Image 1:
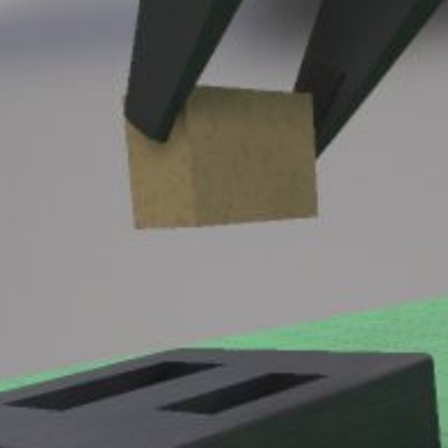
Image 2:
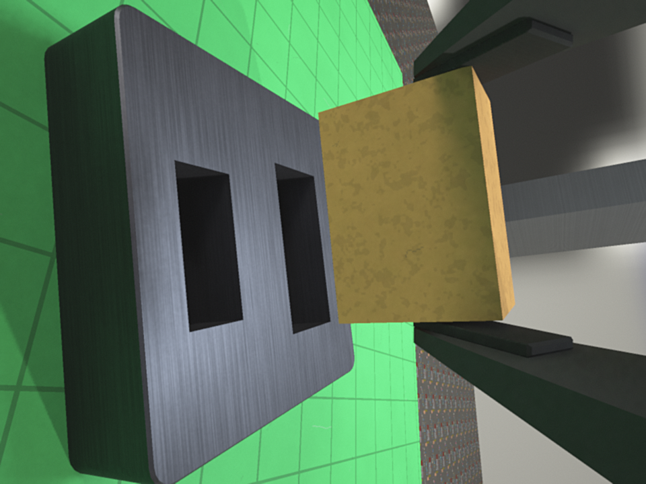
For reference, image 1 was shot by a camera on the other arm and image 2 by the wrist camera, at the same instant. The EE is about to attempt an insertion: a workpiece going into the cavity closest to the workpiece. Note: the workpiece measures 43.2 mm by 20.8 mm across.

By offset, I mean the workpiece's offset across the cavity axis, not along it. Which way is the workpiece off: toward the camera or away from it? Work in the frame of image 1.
Toward the camera, 2 mm.
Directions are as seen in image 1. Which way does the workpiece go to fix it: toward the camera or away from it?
Away from the camera, 2 mm.
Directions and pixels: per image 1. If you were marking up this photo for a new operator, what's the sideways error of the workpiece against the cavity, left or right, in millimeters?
Right, 2 mm
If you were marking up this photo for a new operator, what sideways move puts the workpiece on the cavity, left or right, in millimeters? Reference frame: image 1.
Left, 2 mm
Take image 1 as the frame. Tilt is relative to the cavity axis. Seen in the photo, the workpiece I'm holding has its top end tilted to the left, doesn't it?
No
